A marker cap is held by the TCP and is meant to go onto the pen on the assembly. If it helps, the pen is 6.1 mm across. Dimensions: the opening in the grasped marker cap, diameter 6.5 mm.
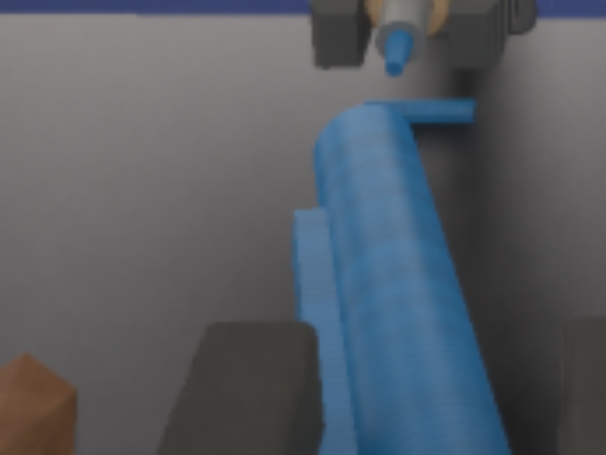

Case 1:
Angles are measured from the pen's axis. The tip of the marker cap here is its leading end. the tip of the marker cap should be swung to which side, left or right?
right
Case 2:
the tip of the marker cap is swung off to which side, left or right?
left
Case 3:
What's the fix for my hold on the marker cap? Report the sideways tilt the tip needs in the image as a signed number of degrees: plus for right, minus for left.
15°
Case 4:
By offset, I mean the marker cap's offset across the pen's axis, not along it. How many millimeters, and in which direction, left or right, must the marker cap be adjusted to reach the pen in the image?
1 mm, right
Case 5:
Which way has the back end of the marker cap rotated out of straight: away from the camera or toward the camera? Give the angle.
Toward the camera, 9°
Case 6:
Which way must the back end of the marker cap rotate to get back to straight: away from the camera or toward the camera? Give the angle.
Away from the camera, 9°
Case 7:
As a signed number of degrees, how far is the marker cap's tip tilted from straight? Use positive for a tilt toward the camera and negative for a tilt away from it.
-9°
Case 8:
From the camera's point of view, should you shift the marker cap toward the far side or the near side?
The near side
